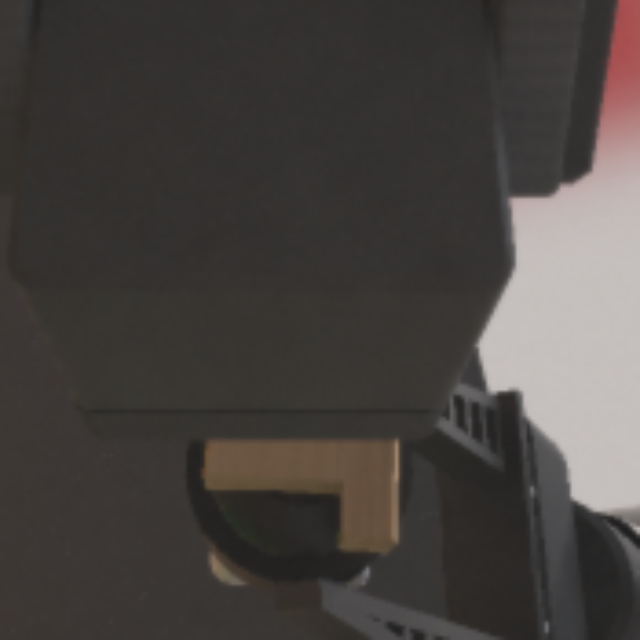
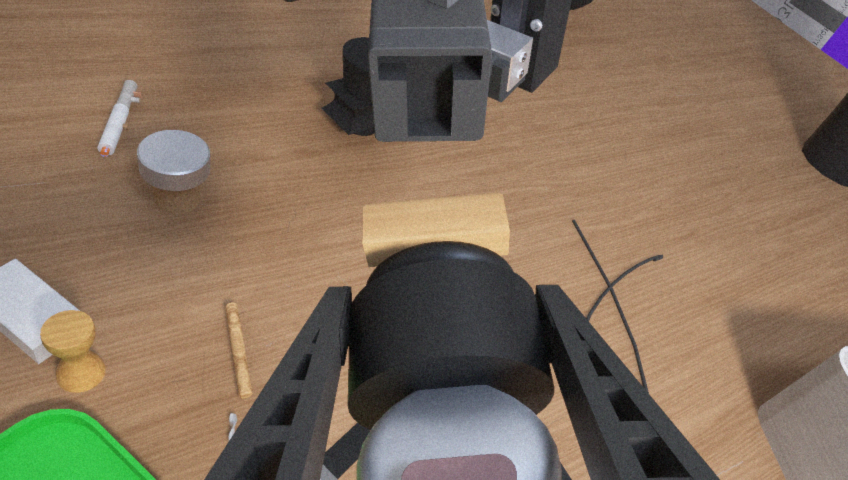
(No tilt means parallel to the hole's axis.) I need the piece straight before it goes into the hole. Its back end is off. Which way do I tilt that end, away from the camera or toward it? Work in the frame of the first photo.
Toward the camera.
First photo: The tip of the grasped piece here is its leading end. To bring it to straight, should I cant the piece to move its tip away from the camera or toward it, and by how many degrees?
Tip away from the camera, 2°
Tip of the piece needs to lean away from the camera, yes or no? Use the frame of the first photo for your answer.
Yes
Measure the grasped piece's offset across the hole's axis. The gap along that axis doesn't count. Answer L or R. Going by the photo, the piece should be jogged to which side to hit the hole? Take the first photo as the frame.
L
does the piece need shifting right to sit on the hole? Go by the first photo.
no
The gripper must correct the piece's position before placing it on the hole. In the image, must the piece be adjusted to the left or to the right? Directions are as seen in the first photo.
To the left
